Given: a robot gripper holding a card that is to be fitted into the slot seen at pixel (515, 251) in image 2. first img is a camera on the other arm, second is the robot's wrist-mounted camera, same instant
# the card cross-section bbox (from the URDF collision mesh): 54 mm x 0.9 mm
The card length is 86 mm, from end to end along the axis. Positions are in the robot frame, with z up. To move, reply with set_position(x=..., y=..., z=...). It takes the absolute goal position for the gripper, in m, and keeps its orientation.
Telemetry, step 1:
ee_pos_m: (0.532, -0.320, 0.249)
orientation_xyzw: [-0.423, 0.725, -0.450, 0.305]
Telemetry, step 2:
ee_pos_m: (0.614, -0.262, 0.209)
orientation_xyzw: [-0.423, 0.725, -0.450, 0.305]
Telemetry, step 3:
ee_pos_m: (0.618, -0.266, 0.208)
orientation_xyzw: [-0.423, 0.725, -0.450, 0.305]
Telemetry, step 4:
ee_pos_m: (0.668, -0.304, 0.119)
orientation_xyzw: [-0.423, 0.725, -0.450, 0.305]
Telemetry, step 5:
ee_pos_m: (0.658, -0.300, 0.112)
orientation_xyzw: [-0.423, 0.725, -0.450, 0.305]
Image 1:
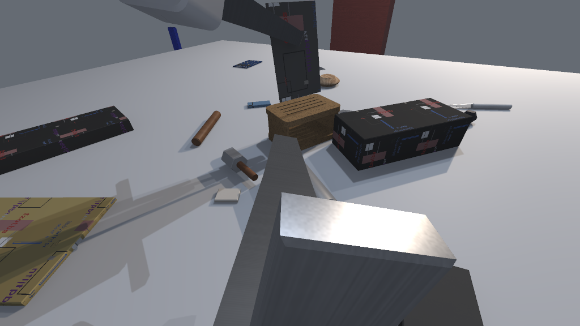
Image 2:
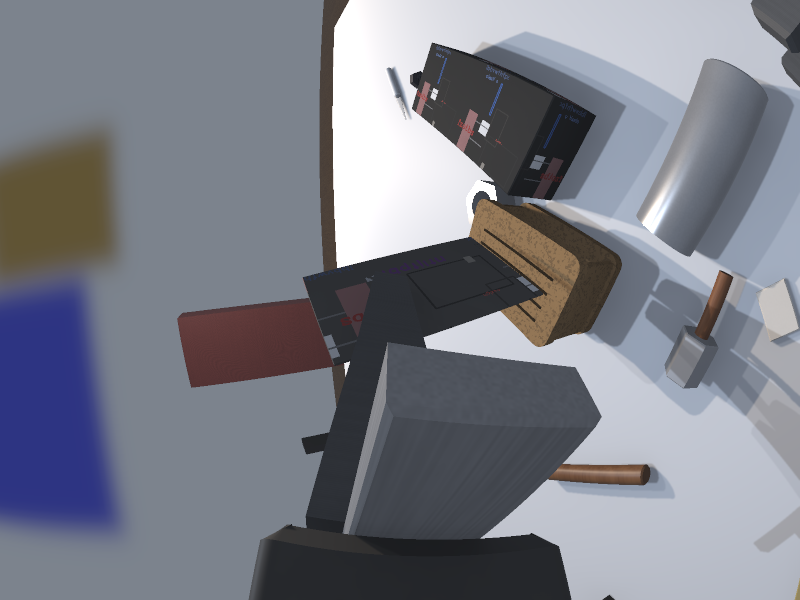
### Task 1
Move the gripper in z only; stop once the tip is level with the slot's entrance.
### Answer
set_position(x=0.658, y=-0.300, z=0.096)
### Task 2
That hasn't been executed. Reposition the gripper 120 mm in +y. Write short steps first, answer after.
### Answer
Now at (0.658, -0.300, 0.112)
Move by (0.000, 0.120, 0.000)
x: 0.658 + 0.000 = 0.658
y: -0.300 + 0.120 = -0.180
z: 0.112 + 0.000 = 0.112
Answer: set_position(x=0.658, y=-0.180, z=0.112)
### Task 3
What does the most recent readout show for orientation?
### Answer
[-0.423, 0.725, -0.450, 0.305]
